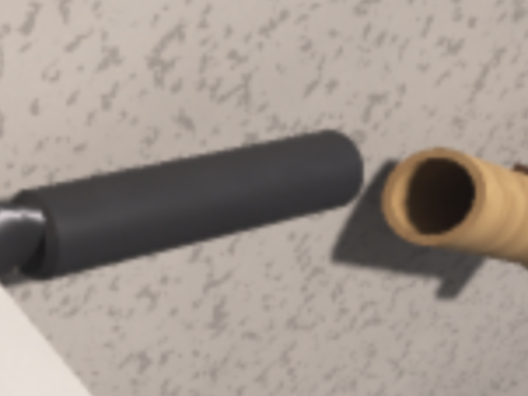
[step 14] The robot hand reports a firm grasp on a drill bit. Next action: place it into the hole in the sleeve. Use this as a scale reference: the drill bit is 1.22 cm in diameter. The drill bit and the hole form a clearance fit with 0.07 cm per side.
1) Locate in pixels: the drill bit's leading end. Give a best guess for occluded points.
(334, 168)
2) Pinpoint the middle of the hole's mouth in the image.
(432, 196)
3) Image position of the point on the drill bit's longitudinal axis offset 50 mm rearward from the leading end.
(69, 227)
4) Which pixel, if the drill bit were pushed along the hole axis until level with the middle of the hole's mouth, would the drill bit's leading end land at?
(429, 194)
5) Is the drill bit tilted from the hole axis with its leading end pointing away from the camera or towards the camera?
Towards
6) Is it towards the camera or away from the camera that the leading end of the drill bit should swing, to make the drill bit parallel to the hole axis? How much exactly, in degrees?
Away, 7°
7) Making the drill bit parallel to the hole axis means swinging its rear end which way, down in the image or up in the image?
Up
